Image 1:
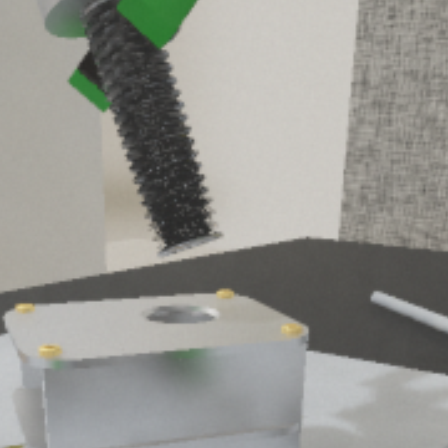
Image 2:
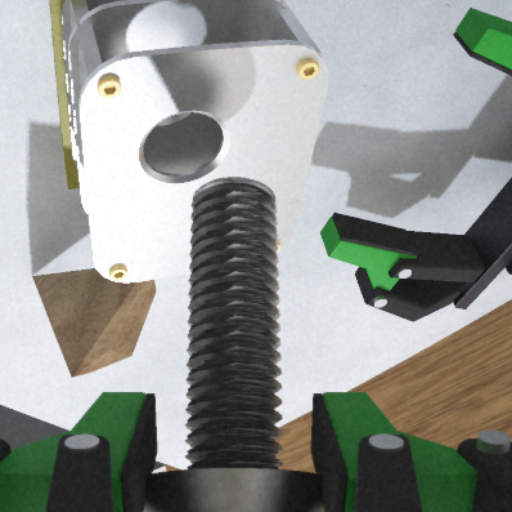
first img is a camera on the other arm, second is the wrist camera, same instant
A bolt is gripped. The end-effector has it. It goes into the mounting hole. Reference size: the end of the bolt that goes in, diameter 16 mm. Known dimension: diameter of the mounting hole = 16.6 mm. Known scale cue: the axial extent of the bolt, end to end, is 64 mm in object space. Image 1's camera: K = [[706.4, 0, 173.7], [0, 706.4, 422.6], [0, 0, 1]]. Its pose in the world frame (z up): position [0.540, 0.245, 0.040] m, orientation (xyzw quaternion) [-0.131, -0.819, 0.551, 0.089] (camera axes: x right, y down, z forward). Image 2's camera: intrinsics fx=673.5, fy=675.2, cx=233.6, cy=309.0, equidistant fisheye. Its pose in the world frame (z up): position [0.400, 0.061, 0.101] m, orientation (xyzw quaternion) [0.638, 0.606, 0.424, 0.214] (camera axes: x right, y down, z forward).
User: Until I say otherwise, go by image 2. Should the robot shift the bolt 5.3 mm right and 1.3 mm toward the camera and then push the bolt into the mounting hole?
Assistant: No. That move goes the wrong way. Swing the bolt's rear end 19° right and 9° toward the camera, pivoting on its leading end. Shift the bolt 5.3 mm left and 1.3 mm toward the camera. Then slide it straight in.
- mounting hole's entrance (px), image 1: (180, 314)
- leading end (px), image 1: (190, 247)
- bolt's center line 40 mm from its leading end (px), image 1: (132, 61)
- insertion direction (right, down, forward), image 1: [0.00, 0.93, 0.38]
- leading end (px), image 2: (234, 198)
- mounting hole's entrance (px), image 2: (184, 148)
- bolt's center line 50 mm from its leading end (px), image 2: (234, 472)
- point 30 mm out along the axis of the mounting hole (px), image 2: (226, 260)
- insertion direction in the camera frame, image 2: [-0.28, -0.79, 0.55]
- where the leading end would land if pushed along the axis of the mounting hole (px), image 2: (211, 143)
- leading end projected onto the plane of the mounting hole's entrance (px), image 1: (190, 319)
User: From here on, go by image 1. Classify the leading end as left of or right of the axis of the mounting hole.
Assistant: right
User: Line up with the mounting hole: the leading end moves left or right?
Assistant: left
